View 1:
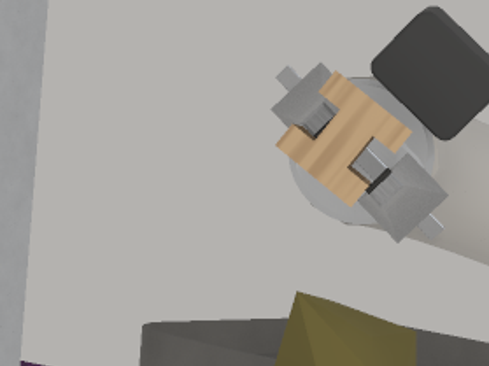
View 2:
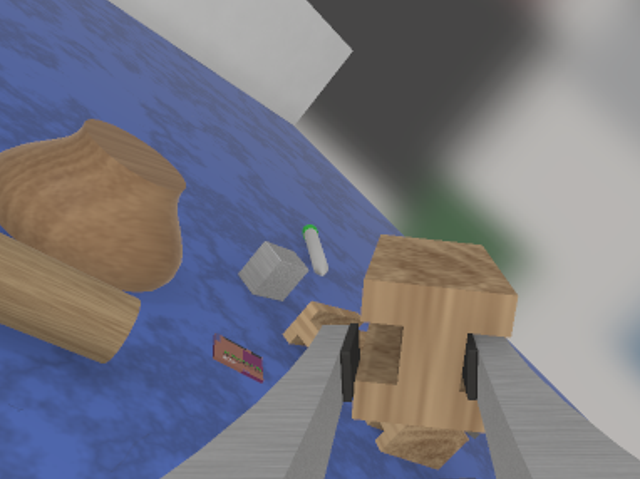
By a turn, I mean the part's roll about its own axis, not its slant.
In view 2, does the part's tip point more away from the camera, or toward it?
Away

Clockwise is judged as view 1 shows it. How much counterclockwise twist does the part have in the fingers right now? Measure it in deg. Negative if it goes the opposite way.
+7
